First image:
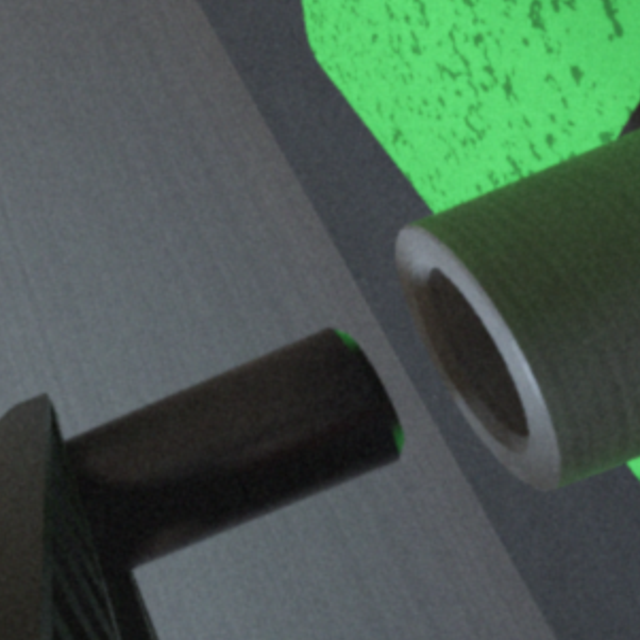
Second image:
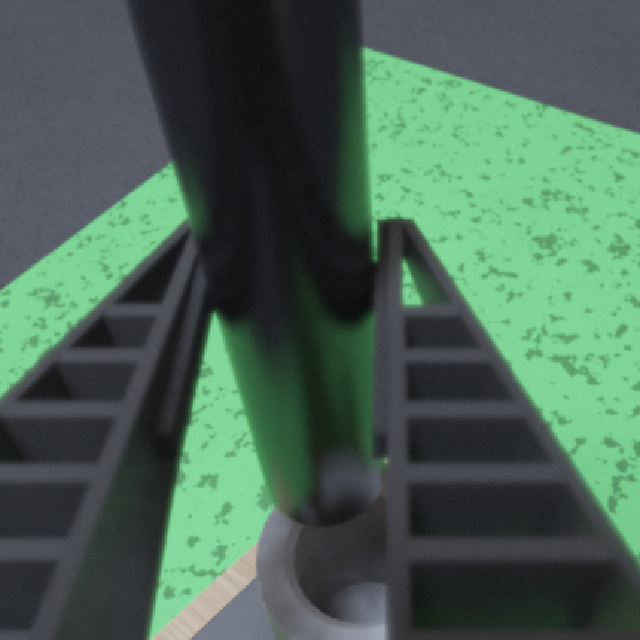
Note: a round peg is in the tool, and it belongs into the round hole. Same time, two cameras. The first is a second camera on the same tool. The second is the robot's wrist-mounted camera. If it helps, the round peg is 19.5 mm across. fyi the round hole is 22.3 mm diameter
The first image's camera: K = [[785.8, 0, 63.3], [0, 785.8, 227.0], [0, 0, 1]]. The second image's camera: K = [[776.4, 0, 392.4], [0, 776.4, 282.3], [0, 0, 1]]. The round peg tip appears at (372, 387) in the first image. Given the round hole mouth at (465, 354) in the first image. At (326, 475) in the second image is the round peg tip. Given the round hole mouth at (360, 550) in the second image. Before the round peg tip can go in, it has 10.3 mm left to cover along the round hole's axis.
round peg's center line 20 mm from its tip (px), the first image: (237, 444)
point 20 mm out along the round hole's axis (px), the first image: (312, 414)
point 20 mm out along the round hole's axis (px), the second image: (354, 489)
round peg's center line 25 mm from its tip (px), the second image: (311, 386)
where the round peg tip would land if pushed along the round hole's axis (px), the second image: (330, 505)
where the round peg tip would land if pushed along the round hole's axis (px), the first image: (445, 359)

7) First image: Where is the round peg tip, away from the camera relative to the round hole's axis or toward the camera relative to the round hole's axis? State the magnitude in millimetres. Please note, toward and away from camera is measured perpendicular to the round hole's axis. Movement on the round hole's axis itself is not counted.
away, 9.7 mm

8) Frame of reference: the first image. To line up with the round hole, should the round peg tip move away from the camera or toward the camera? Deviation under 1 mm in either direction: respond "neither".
toward
